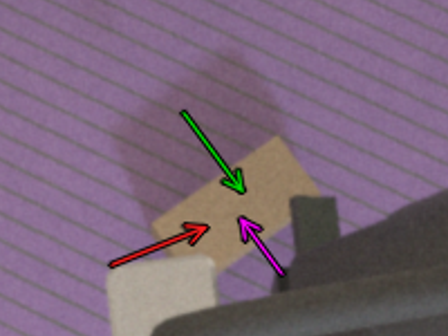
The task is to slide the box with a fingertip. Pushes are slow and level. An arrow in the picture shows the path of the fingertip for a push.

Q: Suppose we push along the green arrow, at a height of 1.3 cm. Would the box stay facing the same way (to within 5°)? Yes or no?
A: No

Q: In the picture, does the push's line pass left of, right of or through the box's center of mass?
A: Right of it

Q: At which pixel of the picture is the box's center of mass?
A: (234, 214)

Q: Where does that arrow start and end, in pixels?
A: From (183, 112) to (241, 190)
